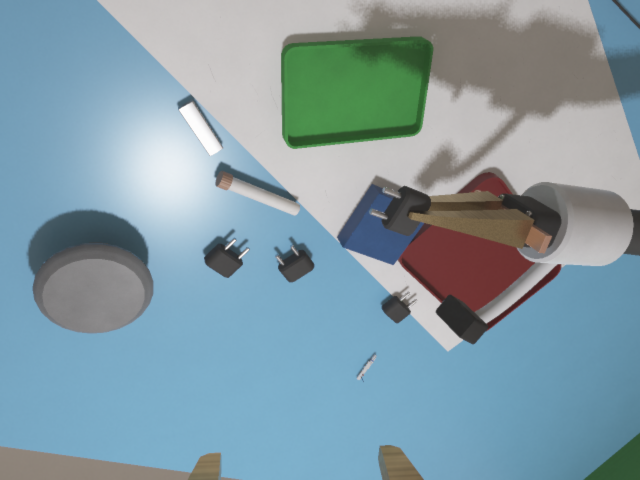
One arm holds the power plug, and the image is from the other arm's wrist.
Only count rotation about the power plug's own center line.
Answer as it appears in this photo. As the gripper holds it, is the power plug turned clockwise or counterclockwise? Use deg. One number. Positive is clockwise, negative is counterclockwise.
7
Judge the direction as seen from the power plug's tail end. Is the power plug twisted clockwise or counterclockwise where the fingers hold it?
counterclockwise
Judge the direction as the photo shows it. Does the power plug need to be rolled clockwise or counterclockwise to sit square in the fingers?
counterclockwise
